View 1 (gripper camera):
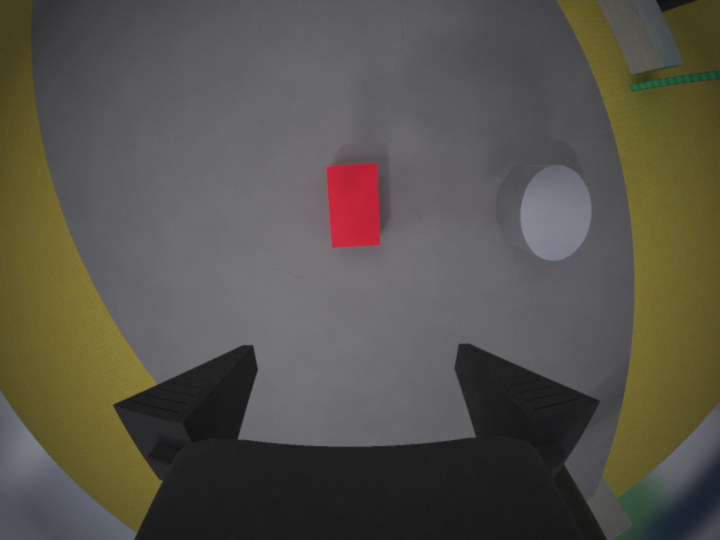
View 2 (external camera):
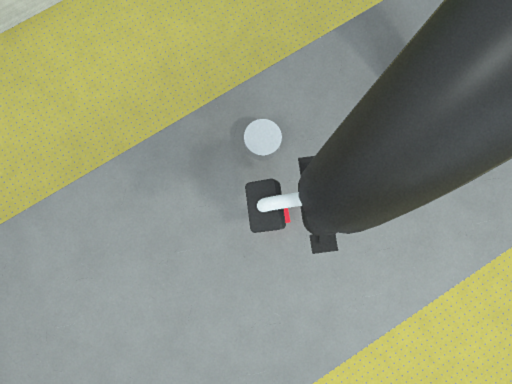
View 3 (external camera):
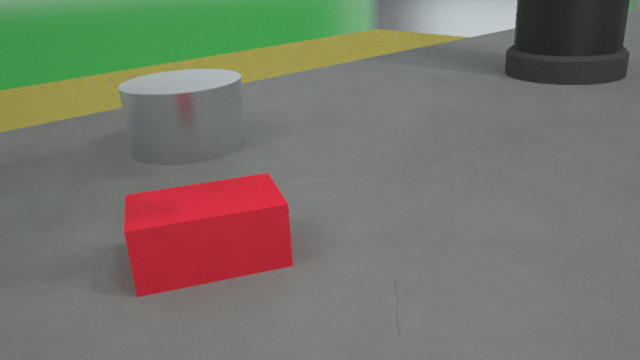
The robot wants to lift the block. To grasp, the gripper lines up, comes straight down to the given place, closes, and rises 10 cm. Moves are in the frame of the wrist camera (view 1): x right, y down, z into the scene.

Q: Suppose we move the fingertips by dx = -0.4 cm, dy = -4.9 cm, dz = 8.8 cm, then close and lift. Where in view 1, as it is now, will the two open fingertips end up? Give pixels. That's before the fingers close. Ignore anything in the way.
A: (294, 247) and (410, 246)

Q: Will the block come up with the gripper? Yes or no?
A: Yes

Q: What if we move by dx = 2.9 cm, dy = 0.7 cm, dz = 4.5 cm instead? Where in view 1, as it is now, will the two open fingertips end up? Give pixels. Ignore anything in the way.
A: (339, 348) and (479, 343)

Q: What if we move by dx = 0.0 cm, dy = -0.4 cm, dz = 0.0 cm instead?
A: (255, 346) and (457, 345)

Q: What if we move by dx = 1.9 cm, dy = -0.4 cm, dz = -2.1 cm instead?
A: (292, 369) and (528, 357)

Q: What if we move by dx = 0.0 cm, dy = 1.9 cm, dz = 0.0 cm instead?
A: (259, 401) and (452, 400)
